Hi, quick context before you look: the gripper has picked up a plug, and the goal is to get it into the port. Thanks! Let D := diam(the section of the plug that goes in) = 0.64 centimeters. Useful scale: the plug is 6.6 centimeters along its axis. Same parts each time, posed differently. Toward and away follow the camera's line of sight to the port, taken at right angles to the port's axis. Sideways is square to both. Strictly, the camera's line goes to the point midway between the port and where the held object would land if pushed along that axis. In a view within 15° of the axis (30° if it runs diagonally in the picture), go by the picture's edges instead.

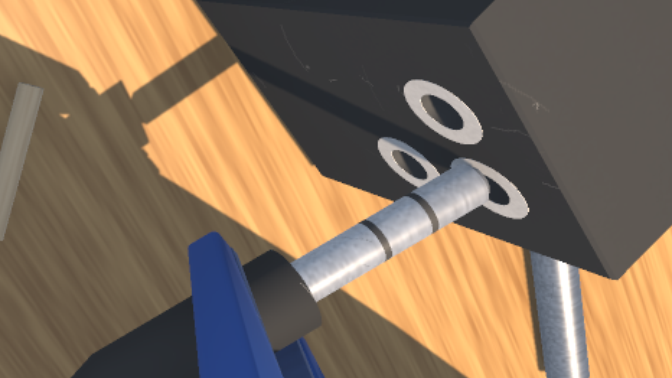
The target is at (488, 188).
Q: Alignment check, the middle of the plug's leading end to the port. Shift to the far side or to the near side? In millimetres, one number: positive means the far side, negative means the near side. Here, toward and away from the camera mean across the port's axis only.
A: 1.7

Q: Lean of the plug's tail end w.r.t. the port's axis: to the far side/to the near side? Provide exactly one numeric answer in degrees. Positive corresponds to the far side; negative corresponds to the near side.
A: -5

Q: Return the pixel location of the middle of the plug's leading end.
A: (477, 179)

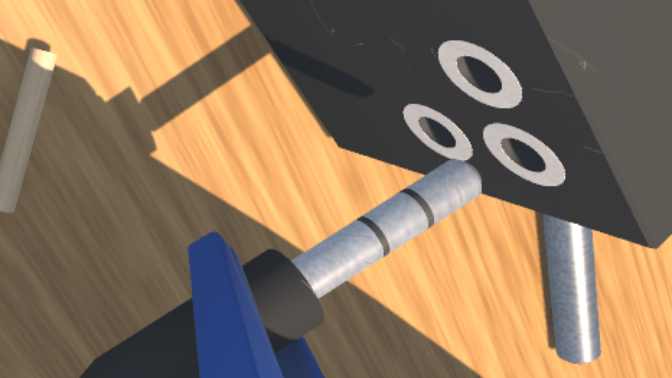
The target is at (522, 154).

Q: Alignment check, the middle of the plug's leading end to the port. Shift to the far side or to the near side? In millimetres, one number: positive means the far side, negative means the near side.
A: -4.0

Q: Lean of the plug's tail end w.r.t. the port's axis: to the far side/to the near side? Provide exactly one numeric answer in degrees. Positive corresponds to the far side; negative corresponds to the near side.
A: -7

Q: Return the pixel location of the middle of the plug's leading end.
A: (469, 174)

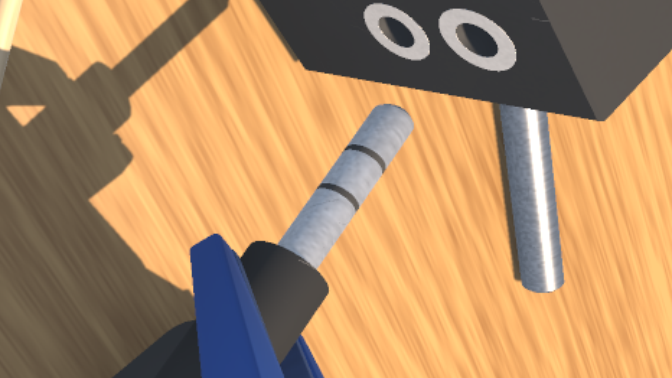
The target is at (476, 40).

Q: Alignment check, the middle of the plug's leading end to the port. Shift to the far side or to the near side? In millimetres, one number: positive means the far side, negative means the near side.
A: -6.0

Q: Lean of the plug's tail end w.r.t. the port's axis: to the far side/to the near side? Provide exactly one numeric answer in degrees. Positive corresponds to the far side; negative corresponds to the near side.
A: -9

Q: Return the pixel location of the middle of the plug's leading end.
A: (396, 114)

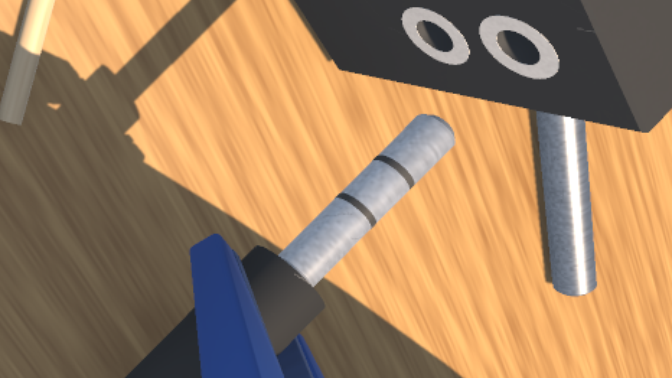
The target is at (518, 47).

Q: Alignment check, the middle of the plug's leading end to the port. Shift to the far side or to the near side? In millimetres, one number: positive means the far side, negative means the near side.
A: 0.0

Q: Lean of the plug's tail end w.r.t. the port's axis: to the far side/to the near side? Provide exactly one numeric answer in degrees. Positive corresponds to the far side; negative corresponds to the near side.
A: 0

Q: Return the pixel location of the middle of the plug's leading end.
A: (440, 125)

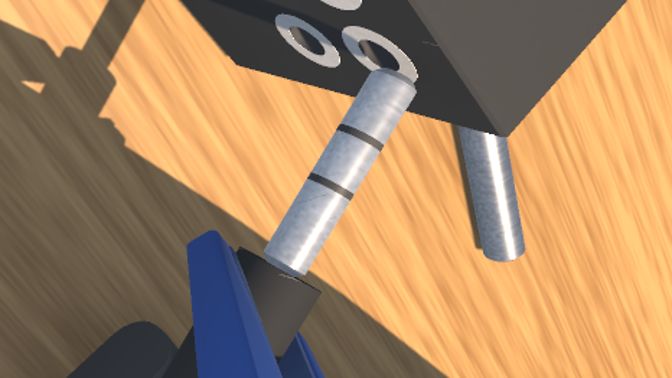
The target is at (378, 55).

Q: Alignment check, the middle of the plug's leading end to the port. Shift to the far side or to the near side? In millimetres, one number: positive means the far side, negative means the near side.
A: 3.4

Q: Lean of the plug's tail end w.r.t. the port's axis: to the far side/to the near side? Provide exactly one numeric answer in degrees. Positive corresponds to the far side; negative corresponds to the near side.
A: 9

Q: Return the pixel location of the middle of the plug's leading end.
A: (397, 75)

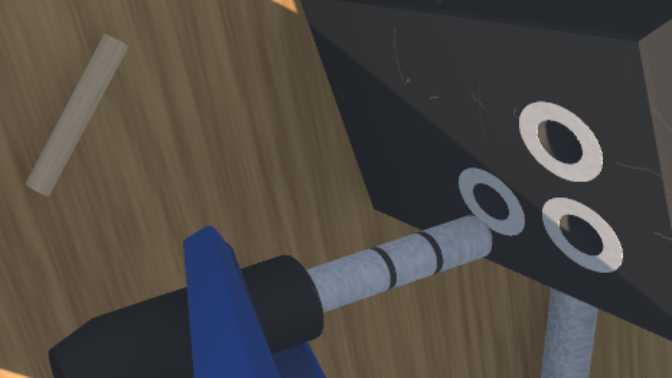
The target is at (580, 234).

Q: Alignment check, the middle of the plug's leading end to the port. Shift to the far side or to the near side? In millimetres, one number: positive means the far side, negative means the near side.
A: -8.0

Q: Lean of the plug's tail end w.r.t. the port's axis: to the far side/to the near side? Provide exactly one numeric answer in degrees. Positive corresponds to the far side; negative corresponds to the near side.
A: -9

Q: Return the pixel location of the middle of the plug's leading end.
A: (481, 234)

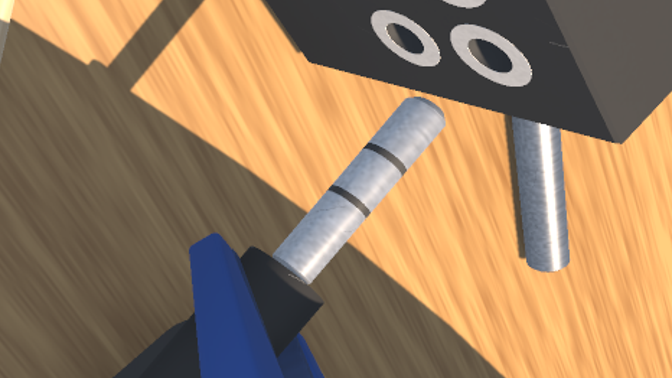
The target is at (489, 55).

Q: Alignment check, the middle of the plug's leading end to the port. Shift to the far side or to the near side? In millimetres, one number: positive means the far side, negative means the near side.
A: -1.1

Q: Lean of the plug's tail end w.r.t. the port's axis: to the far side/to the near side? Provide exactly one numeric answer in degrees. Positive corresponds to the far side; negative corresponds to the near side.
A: 3

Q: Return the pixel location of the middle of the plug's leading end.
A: (429, 107)

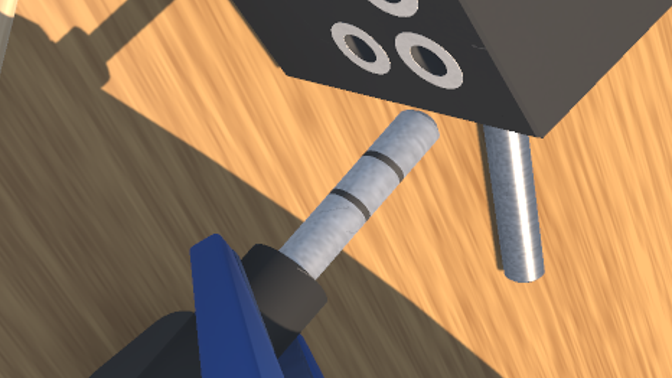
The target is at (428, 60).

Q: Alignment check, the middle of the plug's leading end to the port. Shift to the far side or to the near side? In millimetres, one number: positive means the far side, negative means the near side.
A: 7.5

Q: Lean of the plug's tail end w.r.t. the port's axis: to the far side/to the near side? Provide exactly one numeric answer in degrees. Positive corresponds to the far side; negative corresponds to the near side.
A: -6

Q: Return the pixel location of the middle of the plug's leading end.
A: (423, 121)
